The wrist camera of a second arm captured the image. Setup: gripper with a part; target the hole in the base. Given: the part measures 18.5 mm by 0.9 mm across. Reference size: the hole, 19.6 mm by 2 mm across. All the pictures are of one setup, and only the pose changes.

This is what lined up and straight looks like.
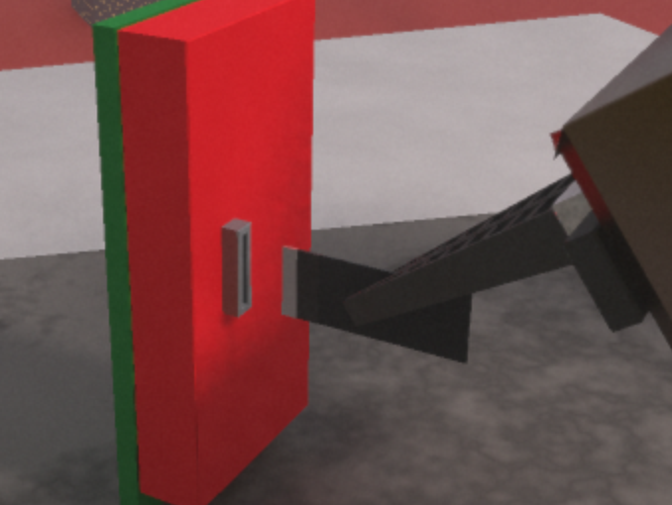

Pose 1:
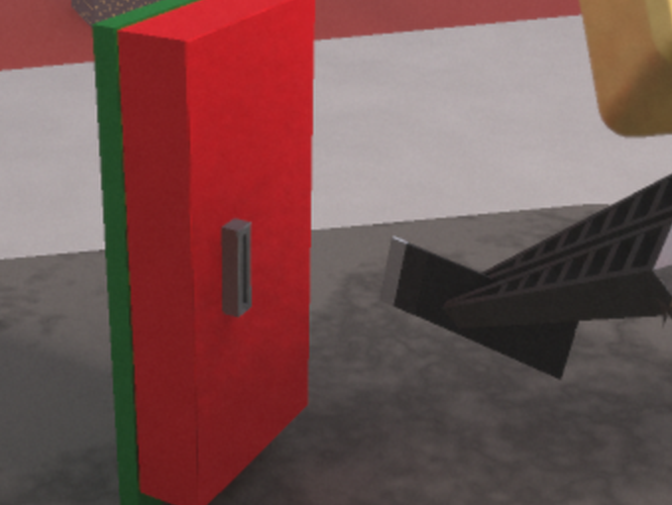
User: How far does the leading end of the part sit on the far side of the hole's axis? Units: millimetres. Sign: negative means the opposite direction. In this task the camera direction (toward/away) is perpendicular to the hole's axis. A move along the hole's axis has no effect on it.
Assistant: 12.8
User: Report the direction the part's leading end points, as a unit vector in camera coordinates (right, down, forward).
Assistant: [-0.83, -0.36, 0.43]
